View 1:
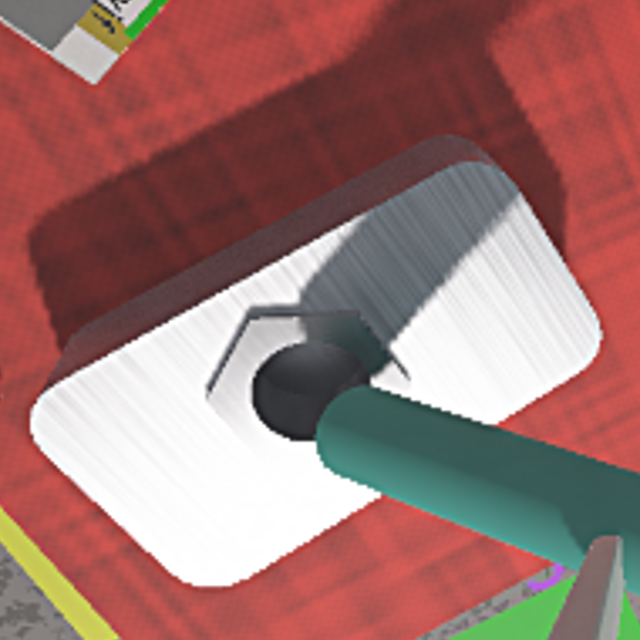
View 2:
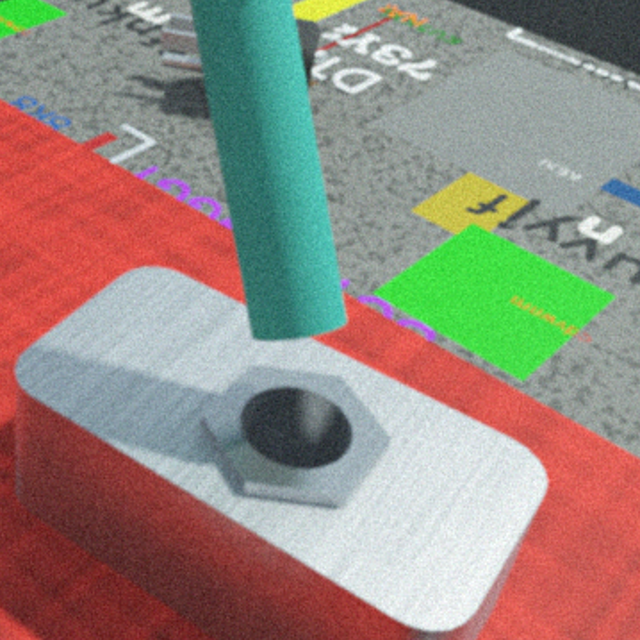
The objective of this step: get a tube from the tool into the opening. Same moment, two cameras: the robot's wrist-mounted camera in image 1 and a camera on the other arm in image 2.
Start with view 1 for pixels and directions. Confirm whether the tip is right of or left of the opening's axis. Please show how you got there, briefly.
Tip at (359, 432), opening at (313, 393)
Gap along the axis ≈ 17.8 mm
Pushed straight in, it lands at (353, 397)
Its miss has a component of 39.4 px right
Scale that way ≈ 5.75 px/mm
Offset = 39.4 / 5.75 = 6.9 mm
=> Right
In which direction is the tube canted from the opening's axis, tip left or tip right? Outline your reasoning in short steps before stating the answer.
Tip at (359, 432)
50 mm back along its center line: (564, 506)
If it were straight, that would be at (383, 568)
The difference has a component of 192.5 px right
At about 7.02 px/mm, that's 192.5 / 7.02 = 27.4 mm
Its rear end leans asin(27.4 / 50) = 33° that way, so its tip points left
=> Left
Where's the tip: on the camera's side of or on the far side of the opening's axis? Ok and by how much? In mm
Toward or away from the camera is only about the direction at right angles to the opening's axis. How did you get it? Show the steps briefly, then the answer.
View 1: tip at (359, 432), opening at (313, 393)
View 2: tip at (298, 328), opening at (296, 426)
Let g be the gap along the axis, d the offset away from view 1's camera, and s the offset to the right in view 1
s ≈ 6.9 mm
In view 1 it looks 7.6 mm out along the axis: 0.36 g + 0.93 d - 0.04 s = 7.6
In view 2 it looks 17.1 mm out along the axis: 0.71 g + 0.46 d + 0.53 s = 17.1
Solving: g = 17.9 mm, d = 1.5 mm
=> 1.5 mm to the far side
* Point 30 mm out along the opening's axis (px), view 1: (318, 456)
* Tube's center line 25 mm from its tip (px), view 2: (274, 192)
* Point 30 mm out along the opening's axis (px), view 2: (323, 301)
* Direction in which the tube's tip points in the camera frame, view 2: [0.19, 0.97, 0.13]
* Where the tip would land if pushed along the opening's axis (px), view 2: (284, 399)
